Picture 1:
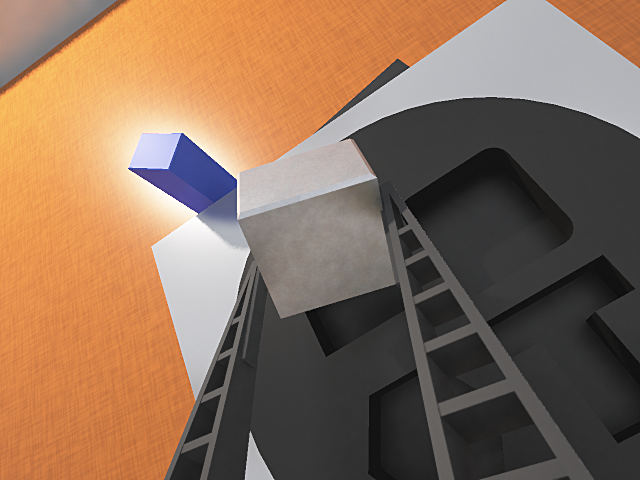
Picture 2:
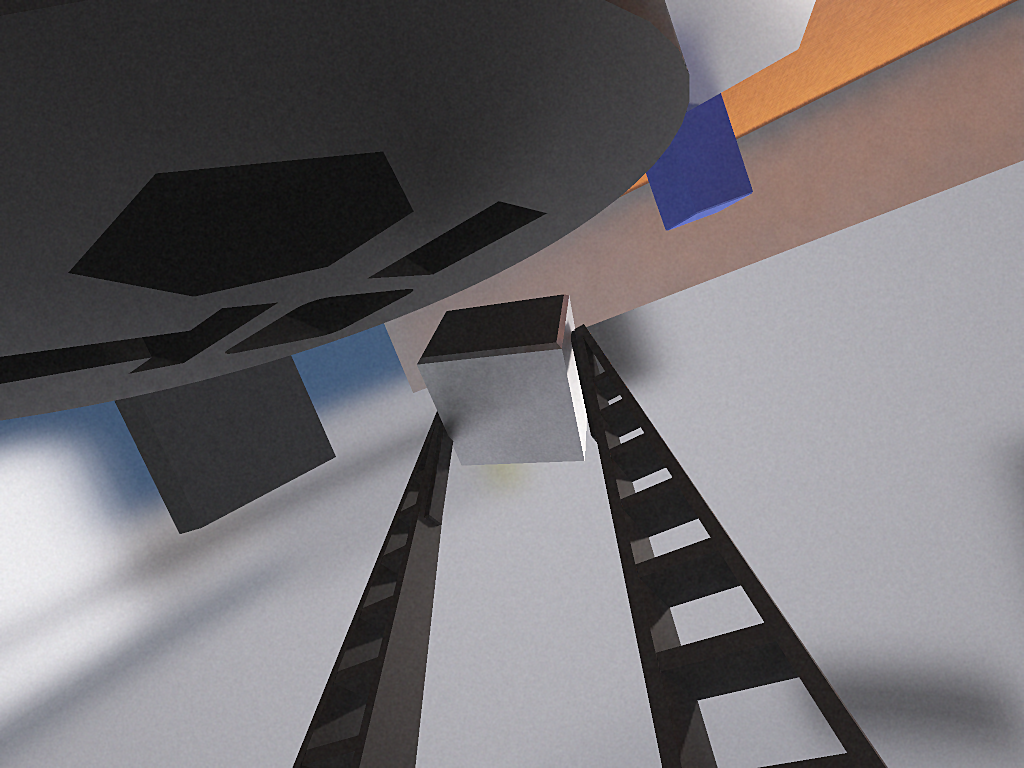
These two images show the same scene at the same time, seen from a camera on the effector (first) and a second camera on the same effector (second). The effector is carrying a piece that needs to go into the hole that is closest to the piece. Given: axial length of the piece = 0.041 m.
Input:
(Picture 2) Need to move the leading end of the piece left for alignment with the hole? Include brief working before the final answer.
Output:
Leading end at (494, 324), hole at (459, 245)
Gap along the axis ≈ 22.5 mm
Pushed straight in, it lands at (463, 245)
Its miss has a component of 3.6 px right
Scale that way ≈ 3.8 px/mm
Offset = 3.6 / 3.8 = 0.9 mm
=> yes

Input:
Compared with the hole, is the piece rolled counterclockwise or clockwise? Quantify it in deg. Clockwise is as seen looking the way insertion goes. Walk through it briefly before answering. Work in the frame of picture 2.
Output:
Across its leading end, its midline runs from (434, 332) to (560, 316)
Matched to the hole, that would run from (437, 328) to (559, 320)
So it's rolled about 7° clockwise
=> 7° clockwise

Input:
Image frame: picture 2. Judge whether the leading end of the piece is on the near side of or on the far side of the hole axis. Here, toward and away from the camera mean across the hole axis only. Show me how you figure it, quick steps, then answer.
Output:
Picture 2: leading end at (494, 324), hole at (459, 245)
Picture 1: leading end at (331, 277), hole at (353, 296)
Let g be the gap along the axis, d the offset away from picture 2's camera, and s the offset to the right in picture 2
s ≈ 1.0 mm
In picture 2 it looks 22.3 mm out along the axis: 0.97 g + 0.23 d = 22.3
In picture 1 it looks -0.7 mm across the axis (down is positive): -0.78 d + 0.63 s = -0.7
Solving: g = 22.6 mm, d = 1.7 mm
=> far side

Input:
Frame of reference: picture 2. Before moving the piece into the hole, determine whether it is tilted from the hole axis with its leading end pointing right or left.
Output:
right

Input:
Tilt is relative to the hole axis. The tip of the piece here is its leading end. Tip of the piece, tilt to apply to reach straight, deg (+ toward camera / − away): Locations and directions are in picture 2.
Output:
-30°
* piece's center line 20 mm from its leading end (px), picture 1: (317, 231)
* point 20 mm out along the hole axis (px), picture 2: (488, 317)
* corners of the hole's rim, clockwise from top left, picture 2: (366, 278), (498, 201), (547, 213), (433, 274)
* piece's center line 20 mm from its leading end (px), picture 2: (512, 382)
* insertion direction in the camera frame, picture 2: [-0.37, -0.93, -0.09]
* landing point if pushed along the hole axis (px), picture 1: (351, 292)
